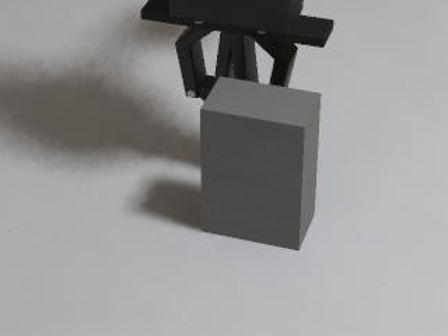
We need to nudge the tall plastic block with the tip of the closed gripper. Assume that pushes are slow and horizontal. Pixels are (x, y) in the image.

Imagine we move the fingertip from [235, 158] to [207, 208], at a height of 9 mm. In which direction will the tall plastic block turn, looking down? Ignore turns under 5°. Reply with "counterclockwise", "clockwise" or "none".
counterclockwise
